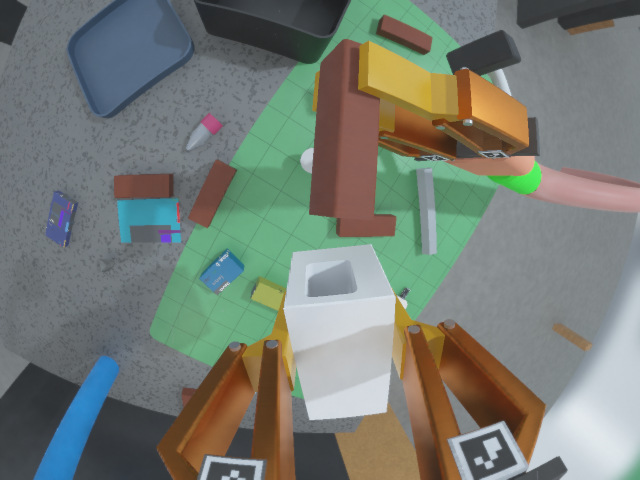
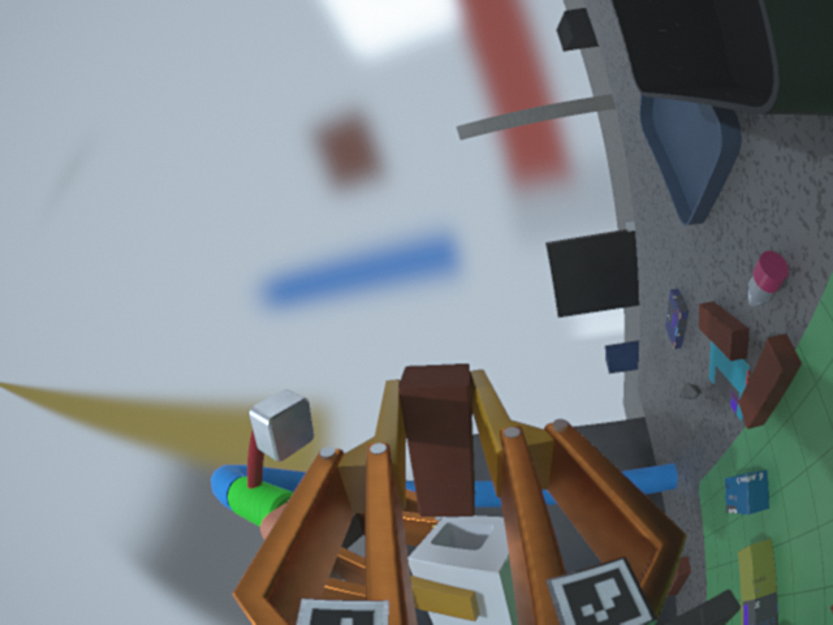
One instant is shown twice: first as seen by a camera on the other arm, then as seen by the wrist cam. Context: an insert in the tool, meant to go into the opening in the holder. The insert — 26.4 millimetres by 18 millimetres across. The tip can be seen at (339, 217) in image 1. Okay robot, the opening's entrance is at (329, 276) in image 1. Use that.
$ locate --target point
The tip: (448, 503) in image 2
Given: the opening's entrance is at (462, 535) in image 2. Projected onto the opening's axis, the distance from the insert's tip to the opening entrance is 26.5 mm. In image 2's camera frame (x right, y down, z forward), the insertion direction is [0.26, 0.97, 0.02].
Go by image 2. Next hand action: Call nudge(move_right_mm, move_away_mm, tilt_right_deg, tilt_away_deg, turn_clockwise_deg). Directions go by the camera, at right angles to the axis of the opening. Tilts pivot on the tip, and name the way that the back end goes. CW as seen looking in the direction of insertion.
nudge(2.3, 6.2, -7, 18, 22)

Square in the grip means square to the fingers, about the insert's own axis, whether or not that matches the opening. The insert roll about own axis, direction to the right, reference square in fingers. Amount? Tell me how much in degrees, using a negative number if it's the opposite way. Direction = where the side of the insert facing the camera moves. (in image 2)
-10
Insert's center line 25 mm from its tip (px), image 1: (343, 157)
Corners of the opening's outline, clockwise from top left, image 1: (306, 263), (350, 259), (358, 292), (304, 297)
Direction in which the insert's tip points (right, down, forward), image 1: [-0.07, 0.99, 0.11]
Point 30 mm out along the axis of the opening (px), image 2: (449, 490)
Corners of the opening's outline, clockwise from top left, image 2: (447, 521), (495, 525), (479, 551), (428, 544)
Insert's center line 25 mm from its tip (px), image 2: (444, 467)
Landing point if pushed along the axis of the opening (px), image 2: (459, 542)
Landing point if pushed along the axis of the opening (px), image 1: (343, 273)
